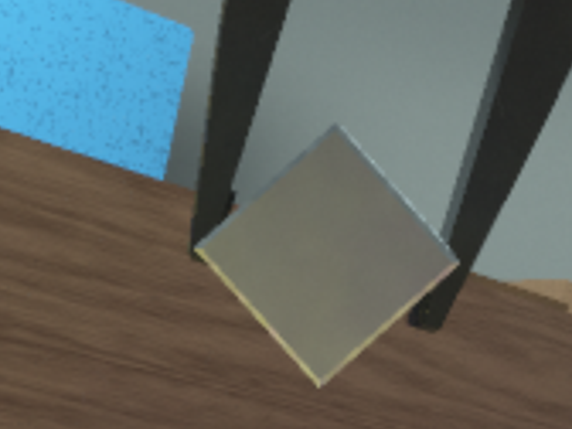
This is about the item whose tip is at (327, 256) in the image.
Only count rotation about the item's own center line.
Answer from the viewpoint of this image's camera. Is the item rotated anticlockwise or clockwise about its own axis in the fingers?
clockwise
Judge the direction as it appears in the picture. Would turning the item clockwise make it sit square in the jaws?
no
